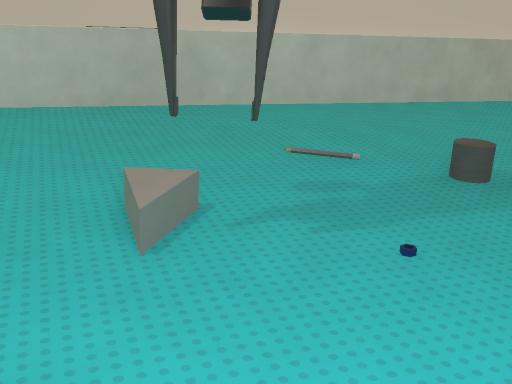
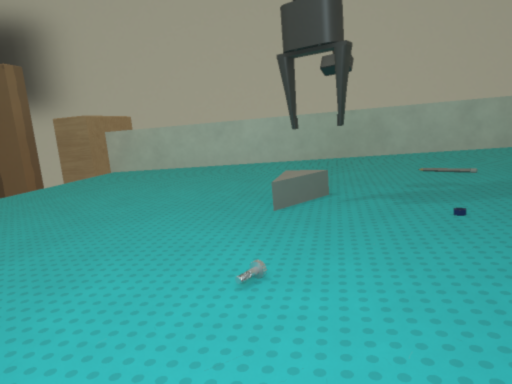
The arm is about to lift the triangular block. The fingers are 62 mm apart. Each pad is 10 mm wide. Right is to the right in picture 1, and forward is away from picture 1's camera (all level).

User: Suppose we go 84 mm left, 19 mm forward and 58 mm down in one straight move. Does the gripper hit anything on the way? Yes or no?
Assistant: No
